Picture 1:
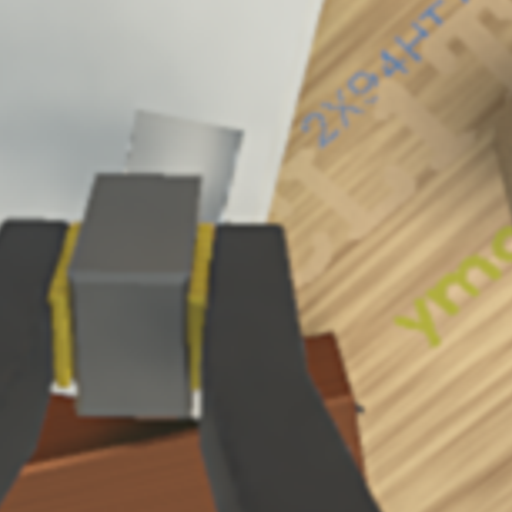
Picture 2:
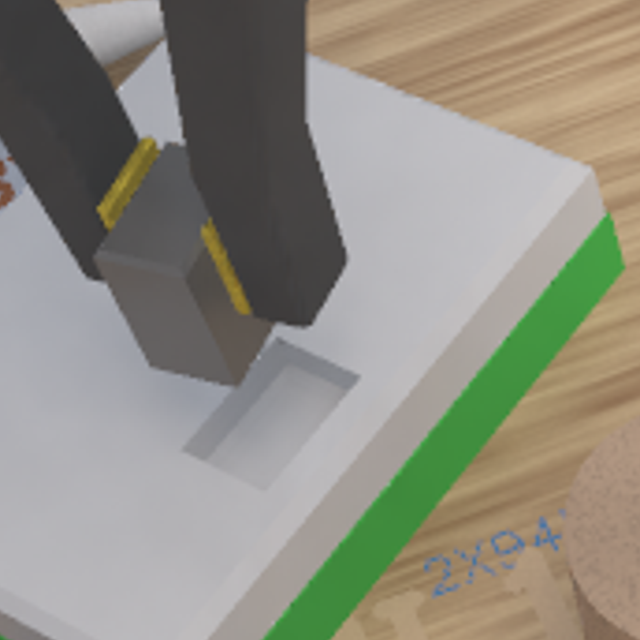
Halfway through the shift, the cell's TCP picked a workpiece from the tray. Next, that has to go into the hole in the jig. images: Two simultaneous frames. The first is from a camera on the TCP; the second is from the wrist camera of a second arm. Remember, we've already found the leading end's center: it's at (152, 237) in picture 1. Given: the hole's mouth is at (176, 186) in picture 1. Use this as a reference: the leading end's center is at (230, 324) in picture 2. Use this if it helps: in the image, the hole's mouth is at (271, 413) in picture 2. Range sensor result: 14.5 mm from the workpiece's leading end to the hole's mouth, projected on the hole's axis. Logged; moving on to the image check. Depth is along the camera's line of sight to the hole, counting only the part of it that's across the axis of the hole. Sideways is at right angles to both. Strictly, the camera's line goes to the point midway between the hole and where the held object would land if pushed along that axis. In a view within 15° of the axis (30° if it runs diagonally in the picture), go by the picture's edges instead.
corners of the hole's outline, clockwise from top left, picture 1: (136, 108), (244, 130), (214, 259), (110, 239)
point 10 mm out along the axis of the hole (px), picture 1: (169, 228)
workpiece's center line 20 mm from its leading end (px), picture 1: (131, 346)
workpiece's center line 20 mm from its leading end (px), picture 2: (175, 208)
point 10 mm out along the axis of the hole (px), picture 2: (246, 361)
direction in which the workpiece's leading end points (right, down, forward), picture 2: [0.15, 0.54, 0.83]
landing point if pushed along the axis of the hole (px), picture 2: (266, 400)
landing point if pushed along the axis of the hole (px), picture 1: (163, 174)
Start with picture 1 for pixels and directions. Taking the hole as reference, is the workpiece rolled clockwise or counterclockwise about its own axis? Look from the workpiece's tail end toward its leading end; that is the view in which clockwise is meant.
counterclockwise
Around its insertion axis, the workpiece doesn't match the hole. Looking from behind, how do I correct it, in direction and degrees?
Clockwise by 12°
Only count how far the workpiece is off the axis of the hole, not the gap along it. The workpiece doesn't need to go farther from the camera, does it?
Yes, it does.
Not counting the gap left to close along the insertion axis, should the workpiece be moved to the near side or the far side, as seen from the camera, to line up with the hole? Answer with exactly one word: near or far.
far
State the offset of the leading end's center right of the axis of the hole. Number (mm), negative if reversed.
-1.8
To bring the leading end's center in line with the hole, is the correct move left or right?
right
